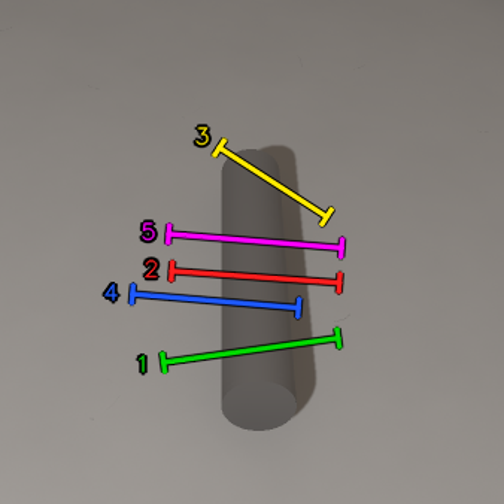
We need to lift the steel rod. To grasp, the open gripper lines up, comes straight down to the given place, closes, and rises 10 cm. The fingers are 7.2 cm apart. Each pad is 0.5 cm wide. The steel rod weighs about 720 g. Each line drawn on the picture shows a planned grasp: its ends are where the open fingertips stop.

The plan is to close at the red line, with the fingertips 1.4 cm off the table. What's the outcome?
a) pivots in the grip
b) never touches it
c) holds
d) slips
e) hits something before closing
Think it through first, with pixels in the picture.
Open fingertips: (171, 271) and (339, 282)
Way in: clear.
The fingers overlap it by 1.4 cm from their tips.
Width at the pads: 2.7 cm
Once gripped, the pads press on it about 5° from head-on.
Weight: about 720 g
Center of mass: (254, 274), 0.2 cm horizontally from the middle of where it's gripped
The pads can hold that.
Answer: c
